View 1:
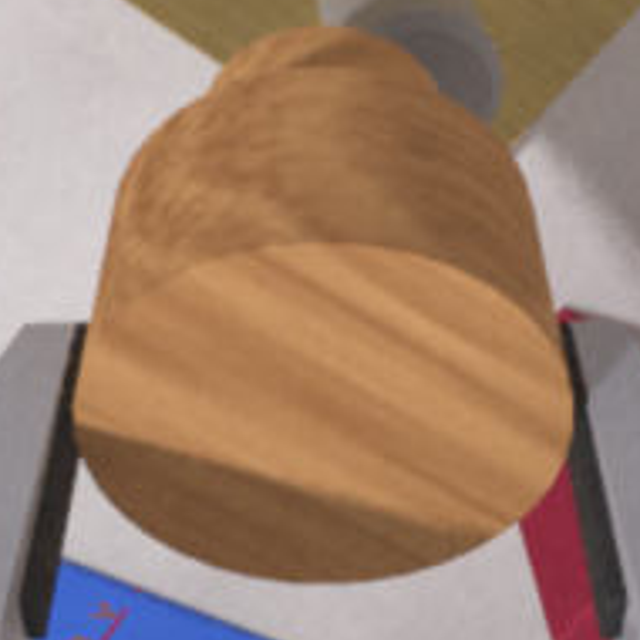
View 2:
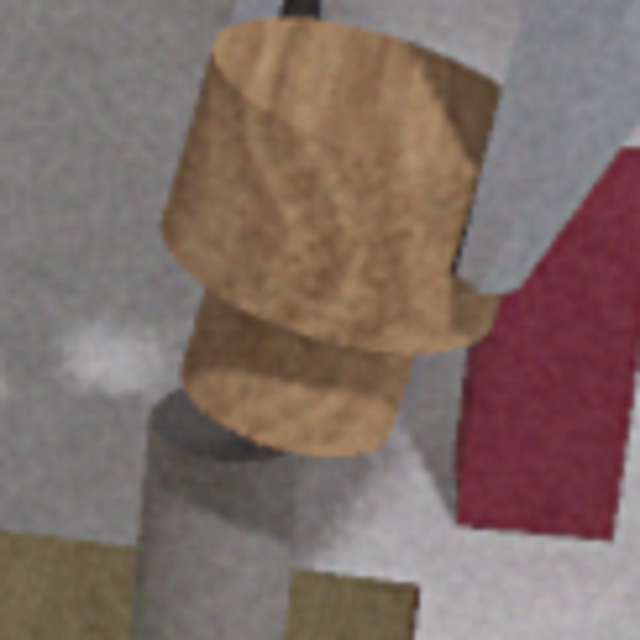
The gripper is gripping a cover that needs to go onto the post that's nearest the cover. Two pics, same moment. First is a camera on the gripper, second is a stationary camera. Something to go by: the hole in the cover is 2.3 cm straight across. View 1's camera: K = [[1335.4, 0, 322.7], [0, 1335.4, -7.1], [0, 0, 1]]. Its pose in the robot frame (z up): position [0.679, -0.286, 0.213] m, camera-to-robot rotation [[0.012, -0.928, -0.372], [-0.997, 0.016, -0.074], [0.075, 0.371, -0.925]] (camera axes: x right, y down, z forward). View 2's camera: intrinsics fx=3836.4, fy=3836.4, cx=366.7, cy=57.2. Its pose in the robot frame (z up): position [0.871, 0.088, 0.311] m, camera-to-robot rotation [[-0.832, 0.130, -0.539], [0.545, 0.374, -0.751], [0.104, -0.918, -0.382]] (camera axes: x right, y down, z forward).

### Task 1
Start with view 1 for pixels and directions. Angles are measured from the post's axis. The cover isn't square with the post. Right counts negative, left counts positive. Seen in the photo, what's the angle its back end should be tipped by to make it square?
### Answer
-6°
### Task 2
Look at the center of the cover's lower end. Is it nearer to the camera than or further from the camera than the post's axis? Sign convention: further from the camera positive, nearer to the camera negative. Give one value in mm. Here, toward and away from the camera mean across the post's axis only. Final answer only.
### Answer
-3.4
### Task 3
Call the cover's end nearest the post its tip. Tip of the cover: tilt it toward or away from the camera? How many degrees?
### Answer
Away, 9°
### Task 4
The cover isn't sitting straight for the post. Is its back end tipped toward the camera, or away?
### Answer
Away
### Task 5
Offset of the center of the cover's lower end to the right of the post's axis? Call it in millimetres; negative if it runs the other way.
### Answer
-13.3
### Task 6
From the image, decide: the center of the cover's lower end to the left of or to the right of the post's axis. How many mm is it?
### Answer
left, 13.3 mm
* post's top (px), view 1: (422, 94)
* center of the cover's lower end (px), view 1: (323, 126)
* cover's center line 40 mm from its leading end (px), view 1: (323, 371)
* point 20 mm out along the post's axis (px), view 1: (446, 169)
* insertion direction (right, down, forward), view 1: [-0.07, -0.37, 0.93]
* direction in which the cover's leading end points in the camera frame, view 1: [0.00, -0.52, 0.85]
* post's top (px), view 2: (229, 410)
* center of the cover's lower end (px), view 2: (285, 401)
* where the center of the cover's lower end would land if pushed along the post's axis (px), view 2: (279, 454)
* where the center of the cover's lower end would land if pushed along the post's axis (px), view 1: (318, 96)
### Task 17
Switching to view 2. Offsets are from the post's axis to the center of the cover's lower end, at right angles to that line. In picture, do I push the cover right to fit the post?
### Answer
No
